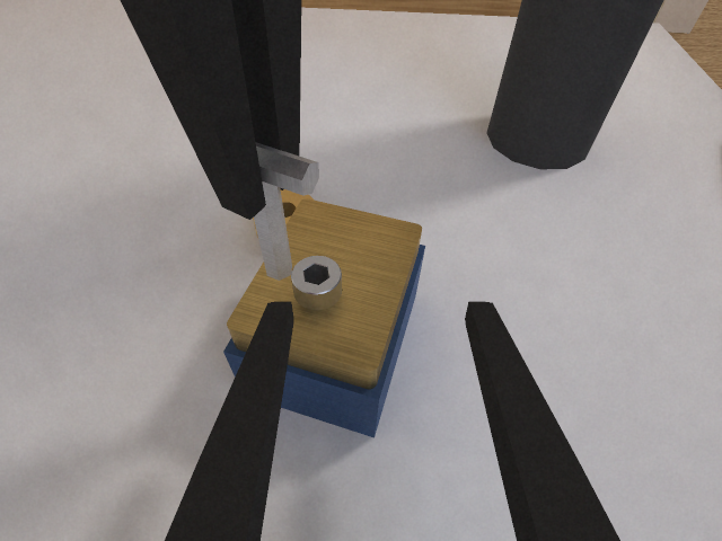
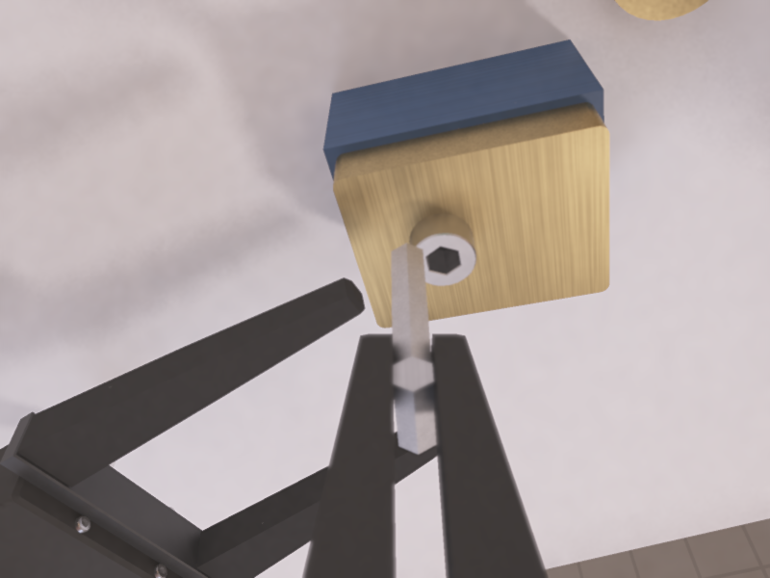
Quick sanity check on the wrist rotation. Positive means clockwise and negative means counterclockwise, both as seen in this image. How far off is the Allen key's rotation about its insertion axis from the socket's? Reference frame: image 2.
8°
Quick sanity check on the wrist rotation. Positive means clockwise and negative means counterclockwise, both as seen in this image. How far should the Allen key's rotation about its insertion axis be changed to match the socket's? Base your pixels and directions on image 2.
-8°
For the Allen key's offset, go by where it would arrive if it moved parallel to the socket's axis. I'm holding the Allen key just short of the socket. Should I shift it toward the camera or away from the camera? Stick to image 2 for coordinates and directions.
I should shift it away from the camera.
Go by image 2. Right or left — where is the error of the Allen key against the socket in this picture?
Left
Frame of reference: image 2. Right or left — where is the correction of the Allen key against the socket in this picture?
Right
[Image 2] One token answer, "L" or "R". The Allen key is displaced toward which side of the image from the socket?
L
